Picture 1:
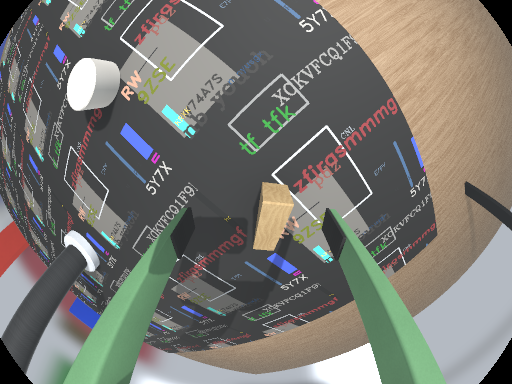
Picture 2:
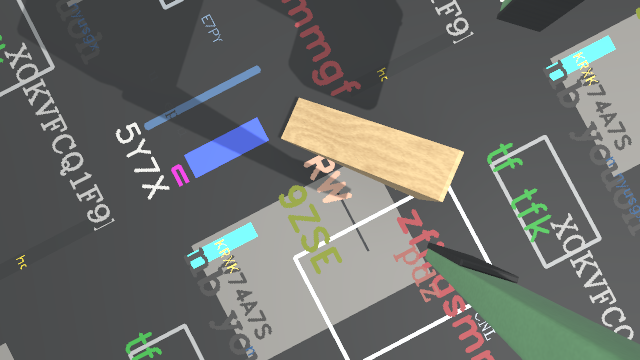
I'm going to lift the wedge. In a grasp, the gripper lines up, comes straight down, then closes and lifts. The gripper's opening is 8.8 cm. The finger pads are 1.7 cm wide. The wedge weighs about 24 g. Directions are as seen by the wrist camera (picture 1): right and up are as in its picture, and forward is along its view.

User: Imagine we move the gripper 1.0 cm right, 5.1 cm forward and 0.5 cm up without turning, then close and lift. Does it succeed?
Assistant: Yes.

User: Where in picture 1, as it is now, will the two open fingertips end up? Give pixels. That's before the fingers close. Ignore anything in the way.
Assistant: (221, 204) and (314, 205)

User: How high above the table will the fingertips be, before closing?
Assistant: 1.0 cm

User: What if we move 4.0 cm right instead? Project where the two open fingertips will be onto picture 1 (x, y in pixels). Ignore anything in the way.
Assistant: (252, 218) and (370, 216)

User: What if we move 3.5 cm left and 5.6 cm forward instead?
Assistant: (179, 209) and (266, 211)

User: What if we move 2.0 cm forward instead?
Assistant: (201, 214) and (314, 215)

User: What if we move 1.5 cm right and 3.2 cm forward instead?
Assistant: (222, 212) and (325, 213)
